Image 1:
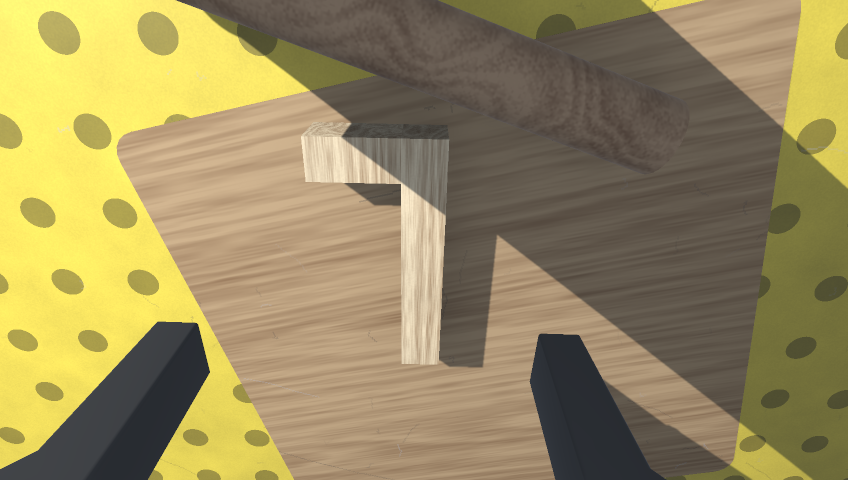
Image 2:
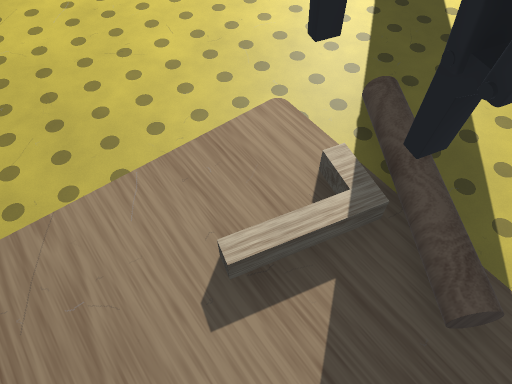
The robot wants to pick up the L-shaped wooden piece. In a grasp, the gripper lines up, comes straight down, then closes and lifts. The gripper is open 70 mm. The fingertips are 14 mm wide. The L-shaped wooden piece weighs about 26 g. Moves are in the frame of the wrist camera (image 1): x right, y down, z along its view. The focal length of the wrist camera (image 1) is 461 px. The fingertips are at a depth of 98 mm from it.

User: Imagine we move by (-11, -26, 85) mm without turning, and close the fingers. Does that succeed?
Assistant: Yes.

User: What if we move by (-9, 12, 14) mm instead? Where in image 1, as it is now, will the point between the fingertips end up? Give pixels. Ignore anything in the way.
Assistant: (339, 389)

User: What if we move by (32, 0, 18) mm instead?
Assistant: (506, 336)

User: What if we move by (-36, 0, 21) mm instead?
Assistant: (241, 333)

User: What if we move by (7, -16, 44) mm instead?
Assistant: (410, 265)
